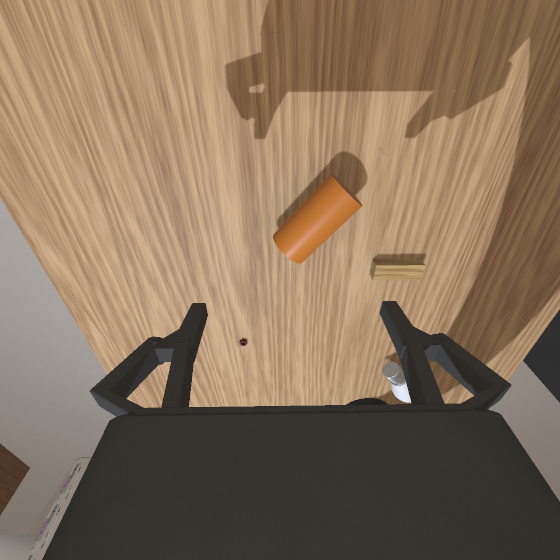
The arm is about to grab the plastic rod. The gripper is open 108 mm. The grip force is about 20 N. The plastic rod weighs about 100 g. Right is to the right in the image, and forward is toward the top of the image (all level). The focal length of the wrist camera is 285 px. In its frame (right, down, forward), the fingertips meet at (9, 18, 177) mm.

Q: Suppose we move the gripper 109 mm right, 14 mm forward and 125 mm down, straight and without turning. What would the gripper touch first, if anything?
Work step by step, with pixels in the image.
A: Path of the gripper's tip: (294, 308) to (401, 209)
Height above the table: 147 mm to 22 mm
After 141 mm, a finger hits the plastic rod at (322, 226).
Answer: The plastic rod
